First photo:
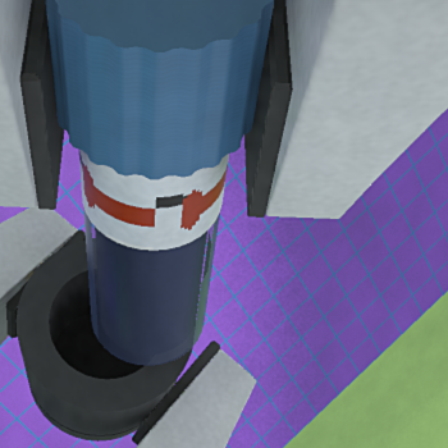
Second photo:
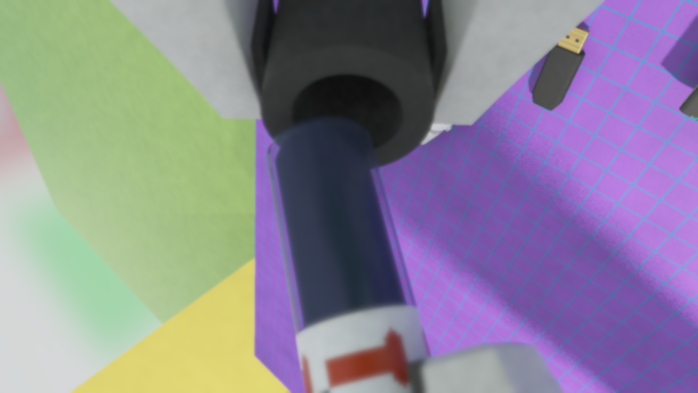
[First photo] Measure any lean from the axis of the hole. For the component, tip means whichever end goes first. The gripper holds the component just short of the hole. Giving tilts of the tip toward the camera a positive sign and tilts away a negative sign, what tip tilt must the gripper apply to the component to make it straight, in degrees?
-15°

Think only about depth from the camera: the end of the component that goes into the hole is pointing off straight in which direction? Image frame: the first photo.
Toward the camera

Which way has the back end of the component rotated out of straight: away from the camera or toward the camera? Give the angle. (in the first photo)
Away from the camera, 15°

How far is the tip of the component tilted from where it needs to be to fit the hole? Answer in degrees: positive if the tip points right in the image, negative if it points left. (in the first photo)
+8°

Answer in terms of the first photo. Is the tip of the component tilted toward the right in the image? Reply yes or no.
yes

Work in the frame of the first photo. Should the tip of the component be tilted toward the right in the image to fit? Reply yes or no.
no

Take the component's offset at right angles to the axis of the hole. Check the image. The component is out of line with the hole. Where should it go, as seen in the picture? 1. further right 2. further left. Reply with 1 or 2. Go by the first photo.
2

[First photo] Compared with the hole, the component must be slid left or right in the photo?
Left

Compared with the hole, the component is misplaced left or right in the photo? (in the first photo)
Right
